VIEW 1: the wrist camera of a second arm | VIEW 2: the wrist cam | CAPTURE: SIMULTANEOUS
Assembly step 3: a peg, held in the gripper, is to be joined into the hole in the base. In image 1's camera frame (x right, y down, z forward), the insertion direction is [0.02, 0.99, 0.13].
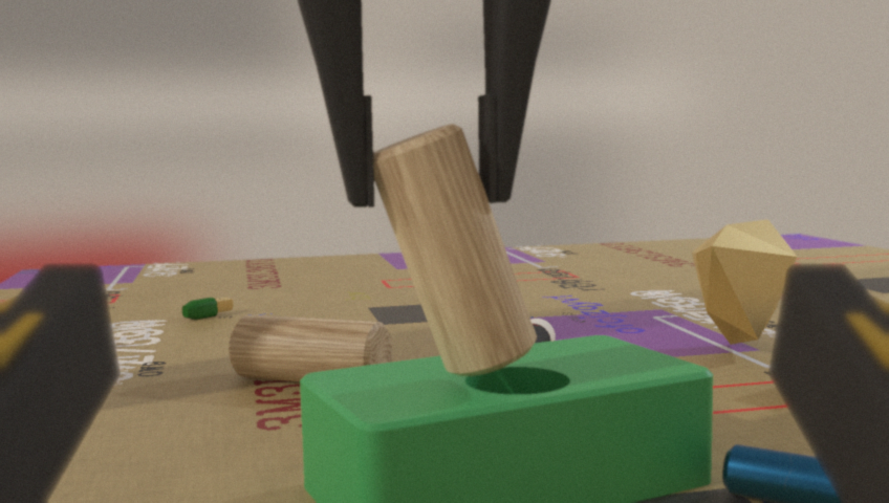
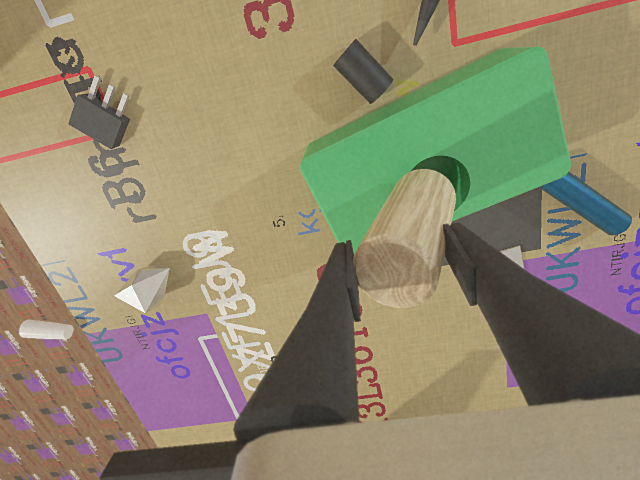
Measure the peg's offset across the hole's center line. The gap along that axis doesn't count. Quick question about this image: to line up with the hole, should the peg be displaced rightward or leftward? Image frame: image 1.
It should be displaced rightward.
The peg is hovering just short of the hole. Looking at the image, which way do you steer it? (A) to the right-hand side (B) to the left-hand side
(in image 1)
A
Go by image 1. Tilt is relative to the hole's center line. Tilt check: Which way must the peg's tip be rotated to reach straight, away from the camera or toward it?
The tip must be rotated 5° toward the camera.
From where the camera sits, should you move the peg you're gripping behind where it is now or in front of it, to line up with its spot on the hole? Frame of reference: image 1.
Behind
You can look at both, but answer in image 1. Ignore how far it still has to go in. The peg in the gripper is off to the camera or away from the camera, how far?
To the camera, 2.5 mm.
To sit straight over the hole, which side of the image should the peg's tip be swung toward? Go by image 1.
Left
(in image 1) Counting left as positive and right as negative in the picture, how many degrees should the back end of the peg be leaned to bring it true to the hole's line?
-19°
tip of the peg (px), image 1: [492, 357]
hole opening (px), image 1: [517, 379]
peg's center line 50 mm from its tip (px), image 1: [435, 201]
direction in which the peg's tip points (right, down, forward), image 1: [0.34, 0.92, 0.17]
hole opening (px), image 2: [436, 187]
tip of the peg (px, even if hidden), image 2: [424, 196]
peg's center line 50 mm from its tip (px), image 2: [403, 247]
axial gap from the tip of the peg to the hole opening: 7.5 mm
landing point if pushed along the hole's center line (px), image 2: [421, 191]
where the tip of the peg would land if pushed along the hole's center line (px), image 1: [493, 382]
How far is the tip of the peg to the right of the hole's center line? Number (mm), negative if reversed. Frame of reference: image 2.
-7.3
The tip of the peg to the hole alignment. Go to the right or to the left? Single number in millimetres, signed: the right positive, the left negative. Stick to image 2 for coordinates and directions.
7.3
